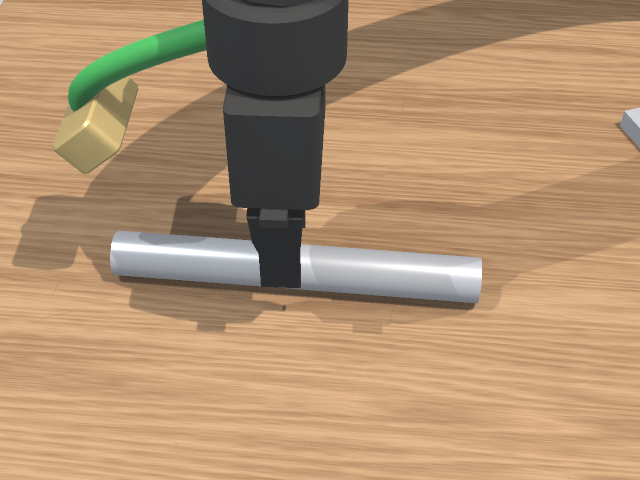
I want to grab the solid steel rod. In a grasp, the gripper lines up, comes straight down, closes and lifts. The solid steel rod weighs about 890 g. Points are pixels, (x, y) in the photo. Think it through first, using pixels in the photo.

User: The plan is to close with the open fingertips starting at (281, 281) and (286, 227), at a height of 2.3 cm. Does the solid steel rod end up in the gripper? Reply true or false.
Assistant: Way in: clear.
The fingers overlap it by 0.3 cm from their tips.
They meet a corner or a slope.
That's too steep for friction to hold.
Answer: false
